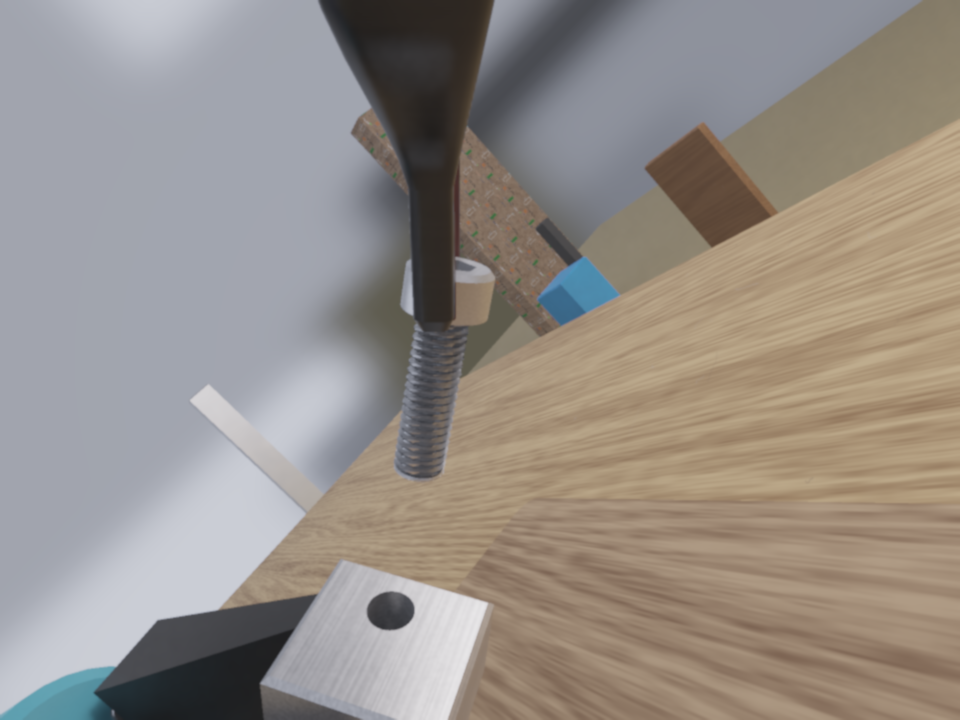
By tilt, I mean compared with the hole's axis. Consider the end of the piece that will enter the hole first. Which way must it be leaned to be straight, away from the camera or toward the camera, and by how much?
Away from the camera, 8°

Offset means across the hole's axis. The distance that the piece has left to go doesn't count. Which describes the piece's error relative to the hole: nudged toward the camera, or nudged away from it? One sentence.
It's nudged away from the camera.

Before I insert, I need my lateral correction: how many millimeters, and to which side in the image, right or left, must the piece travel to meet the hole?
3.3 mm, left

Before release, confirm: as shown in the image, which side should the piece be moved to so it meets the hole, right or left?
Left

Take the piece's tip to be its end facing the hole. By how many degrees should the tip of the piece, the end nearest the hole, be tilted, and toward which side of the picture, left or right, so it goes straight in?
5° to the right

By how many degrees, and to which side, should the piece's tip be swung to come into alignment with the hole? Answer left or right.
5 degrees, right

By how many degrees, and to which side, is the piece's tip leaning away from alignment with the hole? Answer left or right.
5 degrees, left
